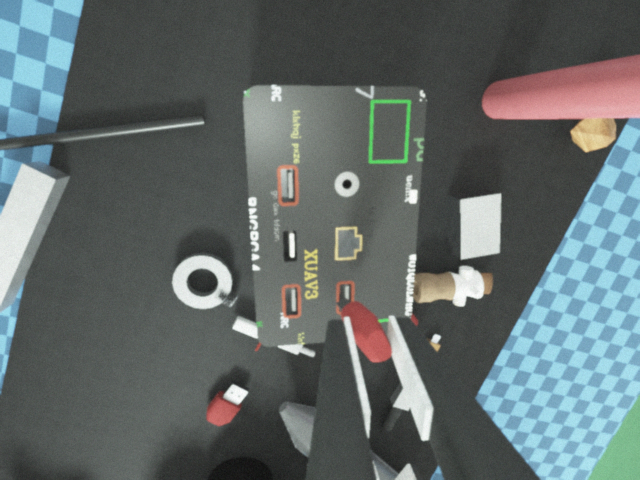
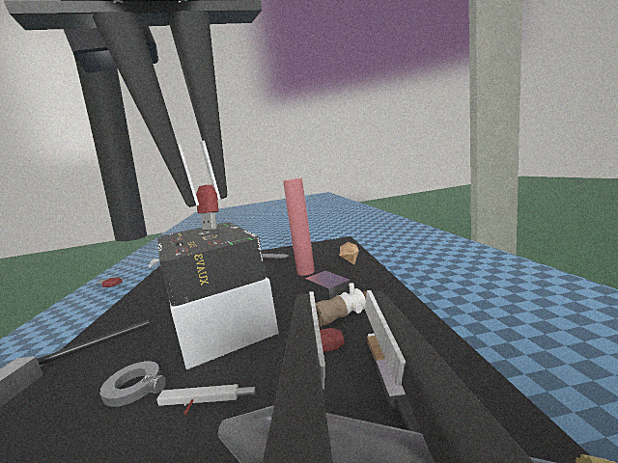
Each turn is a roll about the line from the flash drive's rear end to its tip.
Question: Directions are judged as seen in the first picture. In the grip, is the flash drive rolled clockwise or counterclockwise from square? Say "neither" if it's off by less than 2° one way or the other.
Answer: counterclockwise
